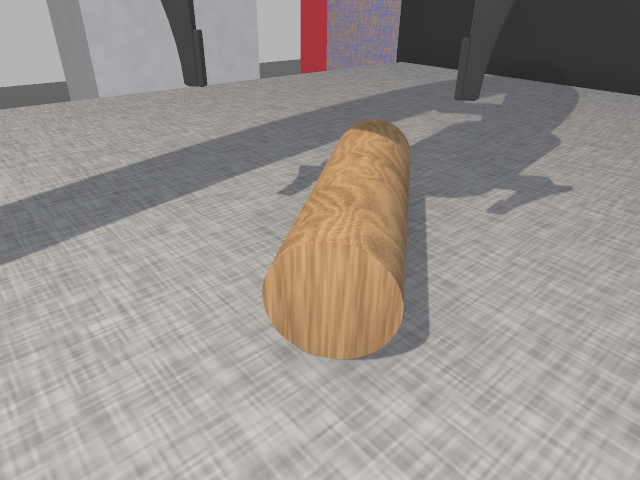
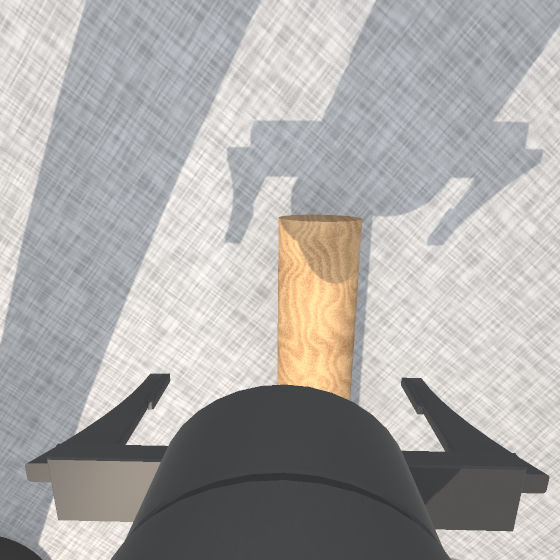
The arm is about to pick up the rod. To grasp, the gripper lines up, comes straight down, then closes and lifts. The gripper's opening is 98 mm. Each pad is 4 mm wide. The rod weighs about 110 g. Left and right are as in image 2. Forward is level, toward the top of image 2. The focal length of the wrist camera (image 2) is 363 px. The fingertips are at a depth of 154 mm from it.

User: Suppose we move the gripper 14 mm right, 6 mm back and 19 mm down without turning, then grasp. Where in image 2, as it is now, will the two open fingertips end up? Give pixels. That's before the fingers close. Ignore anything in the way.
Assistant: (211, 367) and (416, 371)

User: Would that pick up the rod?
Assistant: No.

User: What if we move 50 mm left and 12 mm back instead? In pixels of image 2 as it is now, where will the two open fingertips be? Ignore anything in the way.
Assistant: (58, 400) and (282, 404)

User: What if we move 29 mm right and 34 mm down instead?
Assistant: (246, 344) and (438, 347)
